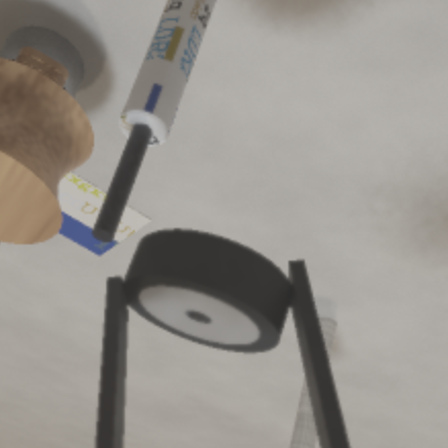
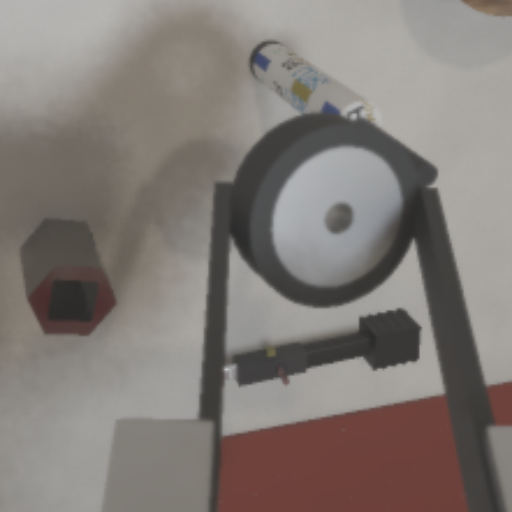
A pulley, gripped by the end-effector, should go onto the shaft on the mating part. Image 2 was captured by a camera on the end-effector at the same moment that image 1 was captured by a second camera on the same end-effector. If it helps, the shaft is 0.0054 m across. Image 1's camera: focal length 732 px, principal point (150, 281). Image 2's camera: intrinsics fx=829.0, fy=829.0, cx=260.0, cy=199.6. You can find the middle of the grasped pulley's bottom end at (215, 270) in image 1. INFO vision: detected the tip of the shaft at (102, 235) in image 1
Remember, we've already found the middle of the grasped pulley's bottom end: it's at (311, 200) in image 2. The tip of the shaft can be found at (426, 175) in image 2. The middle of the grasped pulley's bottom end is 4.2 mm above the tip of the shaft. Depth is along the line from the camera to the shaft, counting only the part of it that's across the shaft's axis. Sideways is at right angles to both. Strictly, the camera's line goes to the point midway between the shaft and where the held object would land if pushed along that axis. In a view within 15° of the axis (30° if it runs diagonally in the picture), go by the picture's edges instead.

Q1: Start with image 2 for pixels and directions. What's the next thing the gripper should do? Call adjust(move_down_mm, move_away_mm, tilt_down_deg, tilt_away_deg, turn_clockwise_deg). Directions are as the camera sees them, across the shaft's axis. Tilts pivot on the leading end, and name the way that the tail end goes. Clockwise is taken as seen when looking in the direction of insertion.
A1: adjust(-19.0, 20.3, 7, 0, 0)
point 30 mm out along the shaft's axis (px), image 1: (59, 349)
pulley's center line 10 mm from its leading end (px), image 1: (200, 310)
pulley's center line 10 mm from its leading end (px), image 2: (335, 215)
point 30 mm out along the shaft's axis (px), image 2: (509, 235)
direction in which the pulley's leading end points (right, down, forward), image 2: [-0.39, -0.28, 0.88]
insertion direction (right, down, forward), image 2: [-0.32, -0.38, 0.87]
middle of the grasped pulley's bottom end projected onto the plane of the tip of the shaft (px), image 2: (303, 192)
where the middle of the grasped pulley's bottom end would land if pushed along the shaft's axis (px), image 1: (219, 254)
